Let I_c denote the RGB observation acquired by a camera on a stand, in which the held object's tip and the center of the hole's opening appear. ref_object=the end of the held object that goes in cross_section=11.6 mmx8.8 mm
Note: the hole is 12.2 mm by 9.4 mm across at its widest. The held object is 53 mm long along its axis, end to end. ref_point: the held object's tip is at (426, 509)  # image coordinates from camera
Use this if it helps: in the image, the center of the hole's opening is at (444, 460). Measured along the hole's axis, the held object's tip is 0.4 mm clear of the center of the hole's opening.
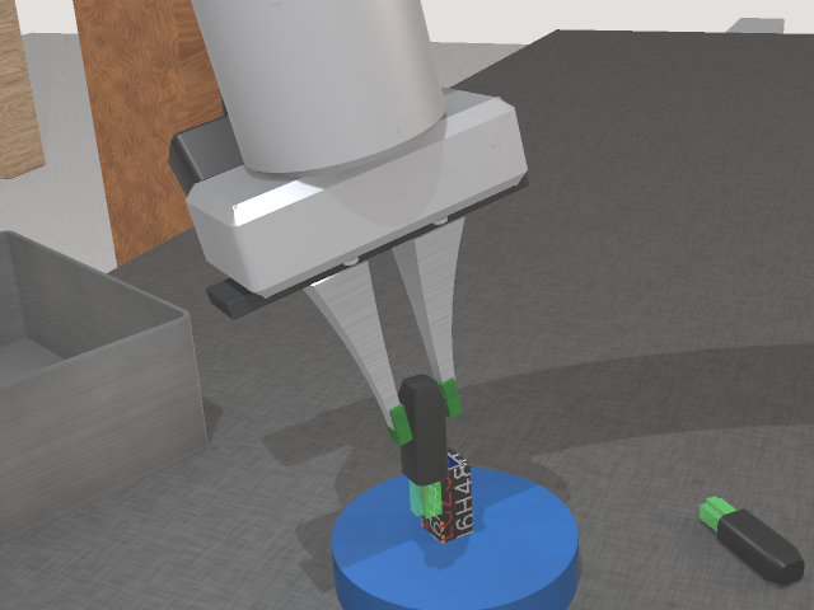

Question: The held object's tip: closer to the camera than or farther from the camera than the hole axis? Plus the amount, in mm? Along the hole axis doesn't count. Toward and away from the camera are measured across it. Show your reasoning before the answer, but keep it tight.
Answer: Tip at (426, 509), hole at (444, 460)
Gap along the axis ≈ 0.4 mm
Pushed straight in, it lands at (426, 510)
Its miss has a component of 49.3 px closer to the camera
Scale that way ≈ 1.38 px/mm
Offset = 49.3 / 1.38 = 35.7 mm
=> Closer, 35.7 mm
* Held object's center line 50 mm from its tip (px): (420, 389)
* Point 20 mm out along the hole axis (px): (442, 417)
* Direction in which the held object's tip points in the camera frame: [0.05, 0.94, 0.35]
